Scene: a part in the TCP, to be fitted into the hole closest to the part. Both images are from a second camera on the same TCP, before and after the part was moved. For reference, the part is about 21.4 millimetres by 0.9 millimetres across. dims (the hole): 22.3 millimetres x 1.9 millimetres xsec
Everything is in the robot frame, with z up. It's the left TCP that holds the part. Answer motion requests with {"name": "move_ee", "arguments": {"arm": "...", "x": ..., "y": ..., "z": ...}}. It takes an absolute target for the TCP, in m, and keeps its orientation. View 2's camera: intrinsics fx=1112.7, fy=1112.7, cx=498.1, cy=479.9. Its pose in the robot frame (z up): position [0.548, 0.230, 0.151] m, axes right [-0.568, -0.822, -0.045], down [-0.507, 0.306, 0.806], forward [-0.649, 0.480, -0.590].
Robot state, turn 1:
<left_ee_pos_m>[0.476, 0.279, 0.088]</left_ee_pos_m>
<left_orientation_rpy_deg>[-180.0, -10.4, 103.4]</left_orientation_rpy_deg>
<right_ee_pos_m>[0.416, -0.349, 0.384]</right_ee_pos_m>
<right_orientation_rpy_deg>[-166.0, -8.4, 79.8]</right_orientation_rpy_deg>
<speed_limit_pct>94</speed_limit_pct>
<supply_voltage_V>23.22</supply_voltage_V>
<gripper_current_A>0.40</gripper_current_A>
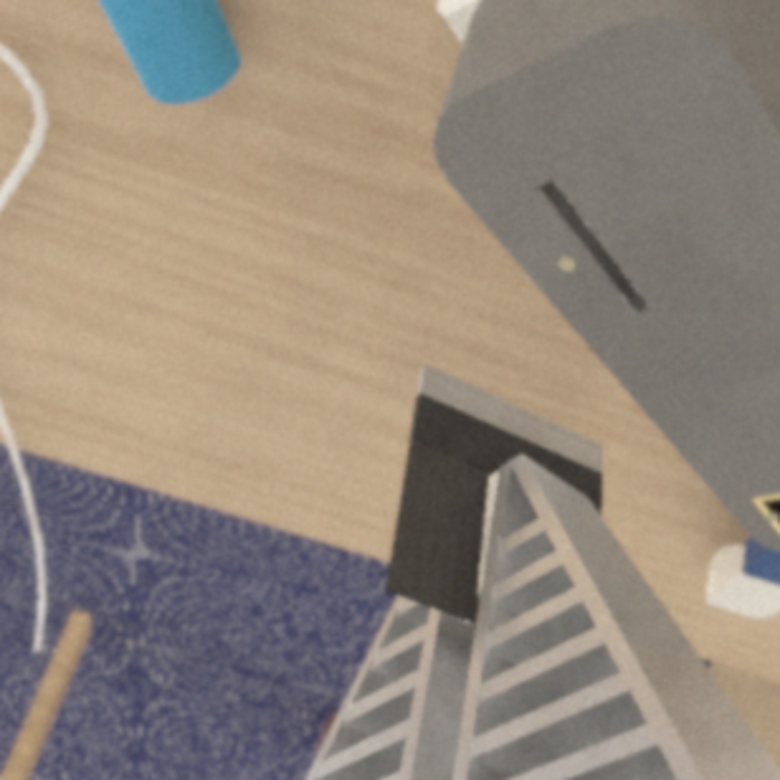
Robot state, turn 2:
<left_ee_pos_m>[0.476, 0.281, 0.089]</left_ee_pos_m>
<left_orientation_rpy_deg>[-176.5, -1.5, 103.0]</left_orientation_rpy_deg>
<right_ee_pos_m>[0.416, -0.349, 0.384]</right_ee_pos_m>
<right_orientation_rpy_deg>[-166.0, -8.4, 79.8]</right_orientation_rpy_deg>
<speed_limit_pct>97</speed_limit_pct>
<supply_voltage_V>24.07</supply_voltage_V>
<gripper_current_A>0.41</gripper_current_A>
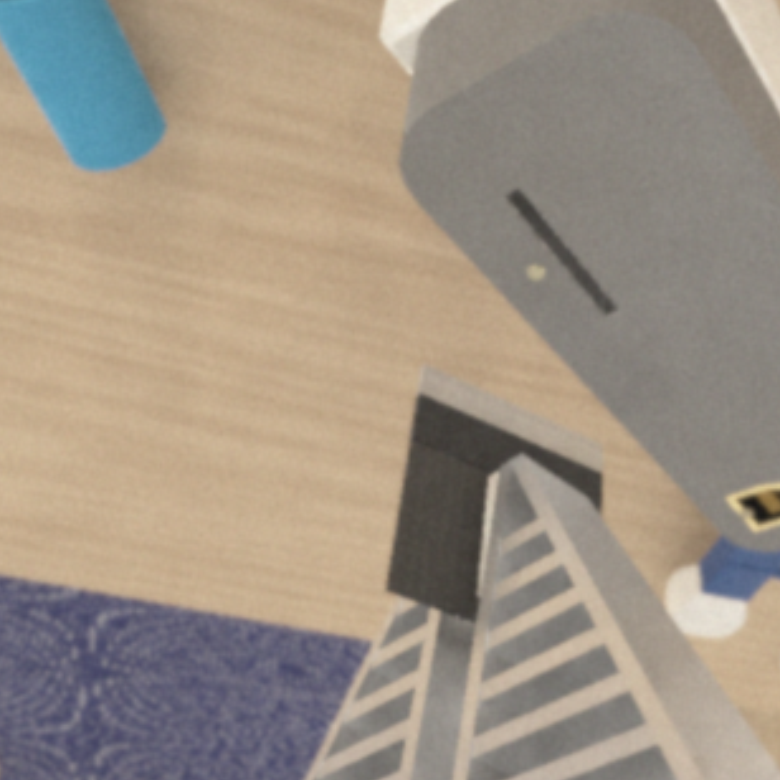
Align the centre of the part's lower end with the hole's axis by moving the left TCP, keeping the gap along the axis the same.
{"name": "move_ee", "arguments": {"arm": "left", "x": 0.472, "y": 0.278, "z": 0.089}}
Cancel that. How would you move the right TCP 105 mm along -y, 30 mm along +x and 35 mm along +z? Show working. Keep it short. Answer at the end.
Now at [0.416, -0.349, 0.384]
Move by [0.030, -0.105, 0.035]
x: 0.416 + 0.030 = 0.446
y: -0.349 - 0.105 = -0.454
z: 0.384 + 0.035 = 0.419
Final answer: {"name": "move_ee", "arguments": {"arm": "right", "x": 0.446, "y": -0.454, "z": 0.419}}
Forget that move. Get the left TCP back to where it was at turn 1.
{"name": "move_ee", "arguments": {"arm": "left", "x": 0.476, "y": 0.279, "z": 0.088}}
